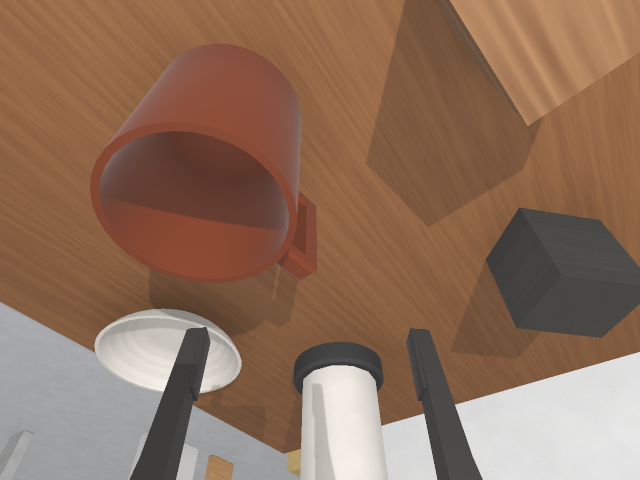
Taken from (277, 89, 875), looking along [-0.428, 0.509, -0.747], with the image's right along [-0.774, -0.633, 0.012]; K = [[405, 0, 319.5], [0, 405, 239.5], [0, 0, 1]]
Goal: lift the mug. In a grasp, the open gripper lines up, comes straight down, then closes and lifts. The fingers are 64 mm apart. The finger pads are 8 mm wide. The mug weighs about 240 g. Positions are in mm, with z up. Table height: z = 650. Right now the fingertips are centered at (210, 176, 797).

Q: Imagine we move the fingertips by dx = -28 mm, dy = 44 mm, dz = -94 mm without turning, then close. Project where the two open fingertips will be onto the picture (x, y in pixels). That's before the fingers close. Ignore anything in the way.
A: (245, 251) and (355, 252)

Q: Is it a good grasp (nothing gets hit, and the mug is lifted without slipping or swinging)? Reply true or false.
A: false

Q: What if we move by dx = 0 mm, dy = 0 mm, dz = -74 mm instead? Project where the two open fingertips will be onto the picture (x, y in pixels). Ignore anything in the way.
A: (240, 197) and (379, 199)

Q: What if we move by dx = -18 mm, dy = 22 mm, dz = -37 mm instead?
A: (236, 300) and (382, 301)

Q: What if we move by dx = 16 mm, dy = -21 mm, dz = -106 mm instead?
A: (243, 112) and (378, 115)

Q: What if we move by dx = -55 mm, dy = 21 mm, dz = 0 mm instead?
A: (303, 407) and (460, 407)
